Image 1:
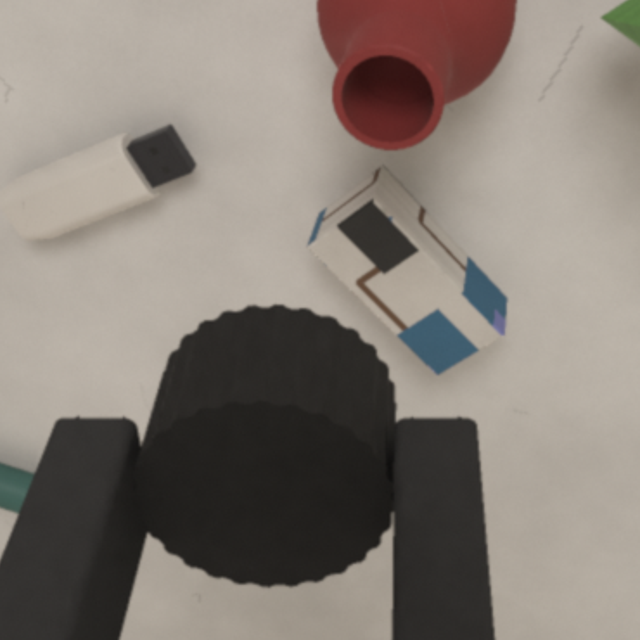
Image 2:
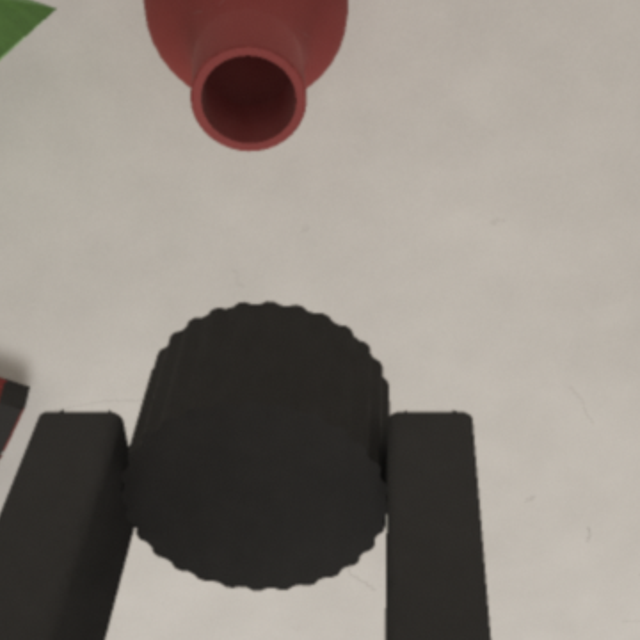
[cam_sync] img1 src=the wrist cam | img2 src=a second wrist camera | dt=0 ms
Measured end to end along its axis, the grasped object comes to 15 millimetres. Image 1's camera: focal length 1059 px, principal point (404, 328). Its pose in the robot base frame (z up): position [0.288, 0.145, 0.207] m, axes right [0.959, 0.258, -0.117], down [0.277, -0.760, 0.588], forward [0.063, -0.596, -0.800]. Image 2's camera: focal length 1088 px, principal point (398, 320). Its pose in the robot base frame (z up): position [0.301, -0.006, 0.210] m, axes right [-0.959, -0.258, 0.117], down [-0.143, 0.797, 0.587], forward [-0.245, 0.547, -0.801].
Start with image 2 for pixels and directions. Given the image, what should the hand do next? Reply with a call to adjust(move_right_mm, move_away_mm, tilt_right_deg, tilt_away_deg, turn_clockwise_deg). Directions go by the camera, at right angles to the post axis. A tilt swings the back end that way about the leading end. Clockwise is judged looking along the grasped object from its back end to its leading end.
adjust(-1.7, 1.0, 7, 0, 0)
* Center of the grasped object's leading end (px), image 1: (279, 400)
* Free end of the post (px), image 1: (387, 99)
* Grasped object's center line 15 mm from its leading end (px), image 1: (264, 499)
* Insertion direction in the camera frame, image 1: [0.12, -0.59, 0.80]
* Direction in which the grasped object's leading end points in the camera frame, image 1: [0.00, -0.59, 0.81]
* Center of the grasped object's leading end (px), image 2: (270, 398)
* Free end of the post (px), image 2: (249, 100)
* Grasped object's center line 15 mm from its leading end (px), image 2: (255, 501)
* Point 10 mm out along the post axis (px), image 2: (249, 127)
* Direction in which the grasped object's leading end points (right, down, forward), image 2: [0.00, -0.59, 0.81]
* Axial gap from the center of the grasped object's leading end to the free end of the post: 77 mm
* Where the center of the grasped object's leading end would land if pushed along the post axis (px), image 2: (259, 94)
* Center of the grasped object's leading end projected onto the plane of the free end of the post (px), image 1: (376, 104)
